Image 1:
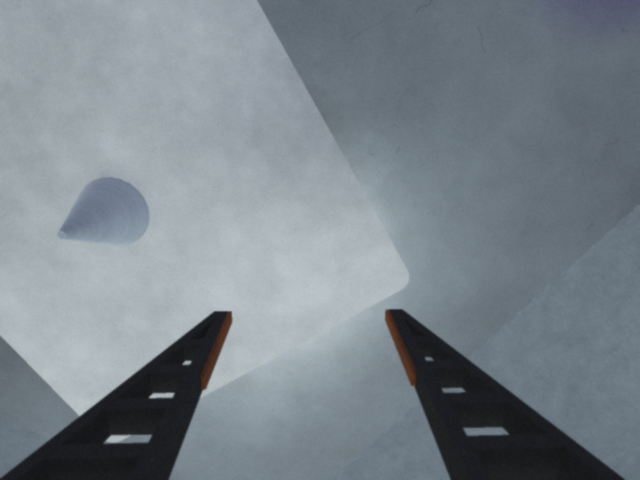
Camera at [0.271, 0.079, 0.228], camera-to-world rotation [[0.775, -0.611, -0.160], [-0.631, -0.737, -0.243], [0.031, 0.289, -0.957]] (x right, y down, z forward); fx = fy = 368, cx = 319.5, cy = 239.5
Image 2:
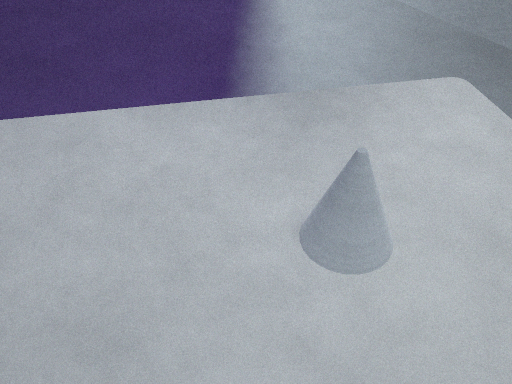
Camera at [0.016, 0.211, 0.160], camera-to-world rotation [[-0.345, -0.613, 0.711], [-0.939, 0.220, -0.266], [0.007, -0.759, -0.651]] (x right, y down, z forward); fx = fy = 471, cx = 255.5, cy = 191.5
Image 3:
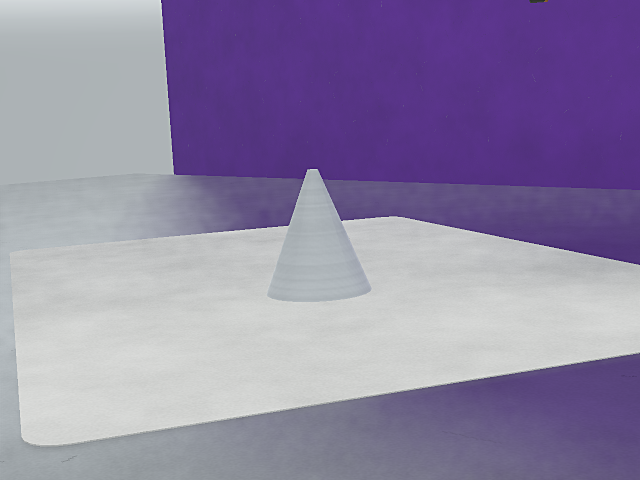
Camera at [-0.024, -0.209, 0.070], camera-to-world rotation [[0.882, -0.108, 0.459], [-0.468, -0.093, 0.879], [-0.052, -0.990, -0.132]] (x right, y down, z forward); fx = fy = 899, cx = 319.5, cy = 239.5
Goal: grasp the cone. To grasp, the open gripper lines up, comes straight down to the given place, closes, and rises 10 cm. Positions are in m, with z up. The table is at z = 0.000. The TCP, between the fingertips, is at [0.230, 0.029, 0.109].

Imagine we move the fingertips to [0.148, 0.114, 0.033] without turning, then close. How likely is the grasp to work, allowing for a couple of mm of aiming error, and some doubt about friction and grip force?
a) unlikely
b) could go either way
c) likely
c
